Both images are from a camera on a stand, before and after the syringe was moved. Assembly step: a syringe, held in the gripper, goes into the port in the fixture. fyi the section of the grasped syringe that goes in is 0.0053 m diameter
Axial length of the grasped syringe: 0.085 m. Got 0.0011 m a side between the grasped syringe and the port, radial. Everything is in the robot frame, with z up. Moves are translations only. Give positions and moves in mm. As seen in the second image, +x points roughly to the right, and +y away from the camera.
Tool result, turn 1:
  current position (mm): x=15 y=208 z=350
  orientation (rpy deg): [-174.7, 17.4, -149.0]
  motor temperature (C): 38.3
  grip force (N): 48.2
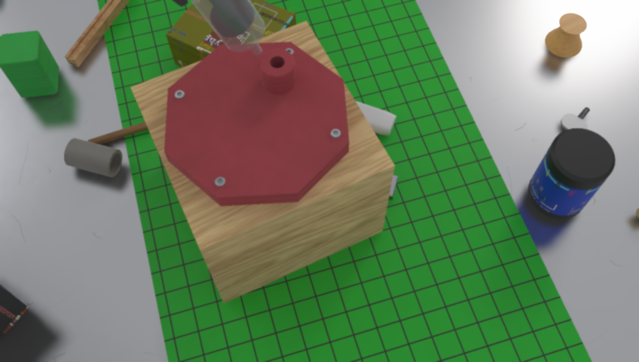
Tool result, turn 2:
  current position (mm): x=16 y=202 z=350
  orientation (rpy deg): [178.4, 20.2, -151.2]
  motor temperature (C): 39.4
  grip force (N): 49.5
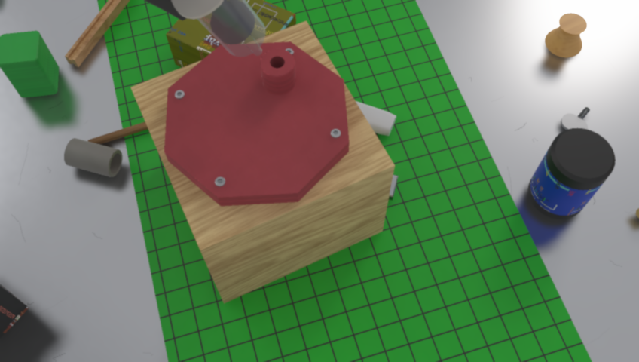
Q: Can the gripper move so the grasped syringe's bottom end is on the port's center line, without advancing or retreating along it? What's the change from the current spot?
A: x=8 y=4 z=0
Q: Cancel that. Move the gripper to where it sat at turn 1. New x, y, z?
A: x=15 y=208 z=350
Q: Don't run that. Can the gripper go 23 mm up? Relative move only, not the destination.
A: x=0 y=0 z=23
